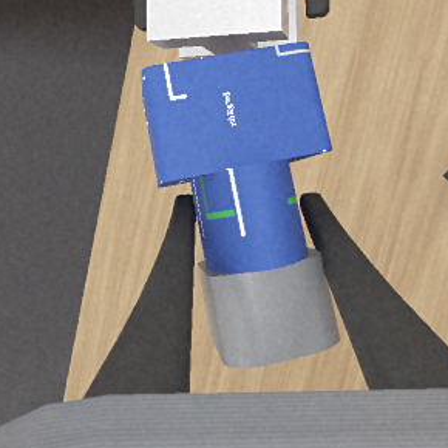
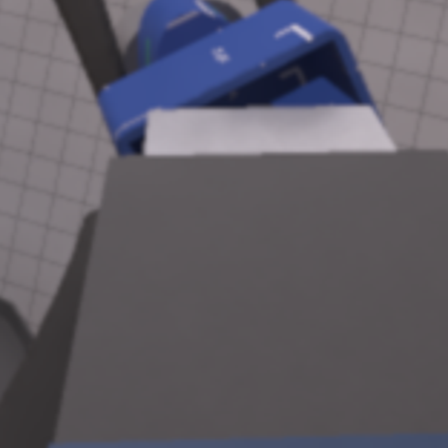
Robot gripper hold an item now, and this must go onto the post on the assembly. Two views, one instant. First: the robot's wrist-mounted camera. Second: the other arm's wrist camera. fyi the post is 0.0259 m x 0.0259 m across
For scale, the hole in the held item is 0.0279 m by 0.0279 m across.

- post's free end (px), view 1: x=230, y=49
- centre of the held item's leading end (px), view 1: x=217, y=72
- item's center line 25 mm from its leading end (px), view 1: x=241, y=195
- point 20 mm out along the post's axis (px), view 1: x=231, y=147
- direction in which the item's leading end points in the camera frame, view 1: [-0.19, -0.97, 0.17]
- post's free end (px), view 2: x=260, y=212
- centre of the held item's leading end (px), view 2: x=277, y=187
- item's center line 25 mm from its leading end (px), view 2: x=230, y=128
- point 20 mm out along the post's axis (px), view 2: x=249, y=156
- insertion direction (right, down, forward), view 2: [0.02, 0.20, -0.98]
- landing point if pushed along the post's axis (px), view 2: x=280, y=202
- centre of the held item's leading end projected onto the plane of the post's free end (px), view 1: x=217, y=48

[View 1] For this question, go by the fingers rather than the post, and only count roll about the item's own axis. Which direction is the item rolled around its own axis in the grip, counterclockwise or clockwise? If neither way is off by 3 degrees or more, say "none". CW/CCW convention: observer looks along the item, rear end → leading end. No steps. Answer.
clockwise

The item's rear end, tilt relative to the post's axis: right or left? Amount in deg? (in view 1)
10 degrees right

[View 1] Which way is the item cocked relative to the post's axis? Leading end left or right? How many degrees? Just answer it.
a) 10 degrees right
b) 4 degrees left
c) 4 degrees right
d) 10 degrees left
d

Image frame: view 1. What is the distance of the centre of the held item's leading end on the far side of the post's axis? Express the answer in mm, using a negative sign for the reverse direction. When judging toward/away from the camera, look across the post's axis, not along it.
-1

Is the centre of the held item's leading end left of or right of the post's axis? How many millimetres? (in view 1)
3 mm left

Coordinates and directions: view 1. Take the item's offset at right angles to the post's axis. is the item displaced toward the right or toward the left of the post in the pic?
toward the left

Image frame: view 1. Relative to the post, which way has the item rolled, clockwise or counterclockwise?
clockwise

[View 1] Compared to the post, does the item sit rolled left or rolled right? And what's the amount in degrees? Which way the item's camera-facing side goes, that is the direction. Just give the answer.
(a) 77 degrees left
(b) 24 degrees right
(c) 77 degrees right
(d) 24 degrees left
b

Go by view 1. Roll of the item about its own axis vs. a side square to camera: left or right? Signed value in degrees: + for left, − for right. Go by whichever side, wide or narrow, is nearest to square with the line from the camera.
-9

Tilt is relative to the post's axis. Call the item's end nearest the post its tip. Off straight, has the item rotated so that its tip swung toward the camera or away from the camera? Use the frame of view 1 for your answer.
Away from the camera

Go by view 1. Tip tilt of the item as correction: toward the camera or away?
As correction, the tip should be tilted 2° toward the camera.
